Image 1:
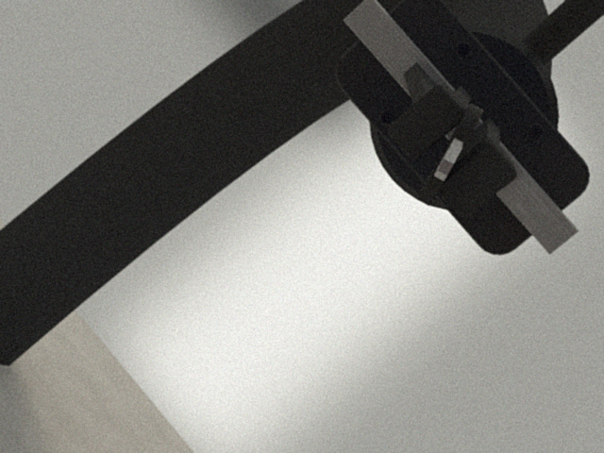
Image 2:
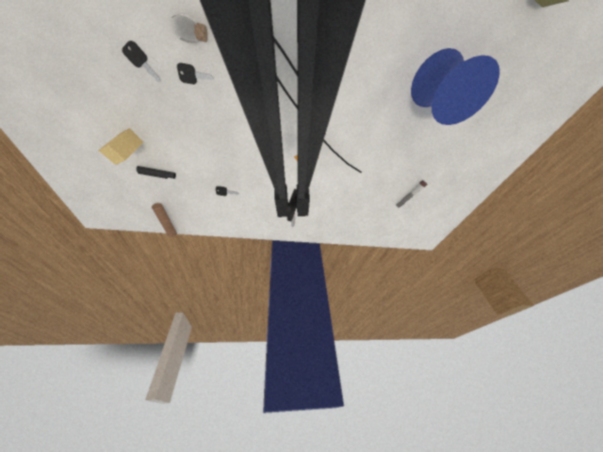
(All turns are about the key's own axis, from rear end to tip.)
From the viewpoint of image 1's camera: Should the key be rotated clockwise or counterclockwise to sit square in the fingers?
clockwise

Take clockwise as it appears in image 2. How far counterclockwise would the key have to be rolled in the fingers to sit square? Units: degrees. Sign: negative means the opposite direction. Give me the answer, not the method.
+20
